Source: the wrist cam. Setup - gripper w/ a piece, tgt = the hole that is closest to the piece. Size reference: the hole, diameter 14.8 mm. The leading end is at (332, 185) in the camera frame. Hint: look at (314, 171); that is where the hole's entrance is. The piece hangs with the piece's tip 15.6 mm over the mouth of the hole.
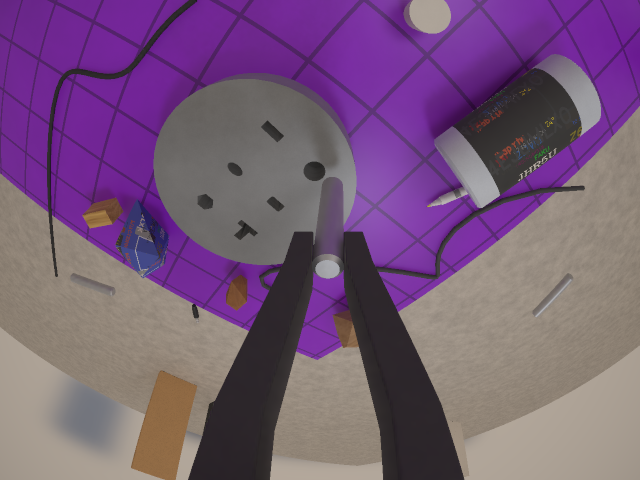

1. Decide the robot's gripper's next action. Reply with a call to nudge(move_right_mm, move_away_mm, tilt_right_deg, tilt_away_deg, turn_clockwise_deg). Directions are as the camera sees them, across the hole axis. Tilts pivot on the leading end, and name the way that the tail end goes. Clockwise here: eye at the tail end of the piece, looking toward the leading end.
nudge(-12.3, -1.6, 2, 3, 0)
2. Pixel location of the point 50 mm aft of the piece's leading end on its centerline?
(330, 228)
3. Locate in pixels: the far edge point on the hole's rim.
(314, 181)
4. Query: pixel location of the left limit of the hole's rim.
(303, 170)
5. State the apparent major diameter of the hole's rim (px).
22 px
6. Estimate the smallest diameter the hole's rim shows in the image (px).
19 px
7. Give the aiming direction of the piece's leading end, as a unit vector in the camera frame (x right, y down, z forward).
[0.06, -0.58, 0.81]
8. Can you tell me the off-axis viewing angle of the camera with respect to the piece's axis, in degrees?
25°
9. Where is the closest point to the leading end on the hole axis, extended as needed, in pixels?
(313, 182)
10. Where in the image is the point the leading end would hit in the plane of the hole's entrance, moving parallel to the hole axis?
(332, 174)
